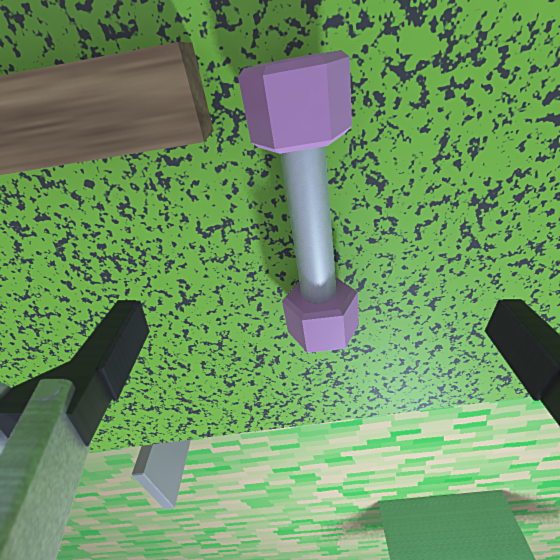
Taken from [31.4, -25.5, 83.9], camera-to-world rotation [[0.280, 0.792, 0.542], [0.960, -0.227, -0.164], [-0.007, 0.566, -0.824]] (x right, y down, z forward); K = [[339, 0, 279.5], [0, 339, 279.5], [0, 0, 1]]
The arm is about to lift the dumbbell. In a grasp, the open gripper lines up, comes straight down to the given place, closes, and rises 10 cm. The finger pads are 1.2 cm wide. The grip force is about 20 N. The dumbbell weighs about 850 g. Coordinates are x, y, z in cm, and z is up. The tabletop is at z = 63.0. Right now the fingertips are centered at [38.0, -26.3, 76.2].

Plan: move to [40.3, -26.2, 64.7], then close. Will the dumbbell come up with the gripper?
Yes.

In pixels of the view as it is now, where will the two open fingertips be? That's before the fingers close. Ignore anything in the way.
[227, 221] and [396, 220]

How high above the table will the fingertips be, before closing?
1.7 cm
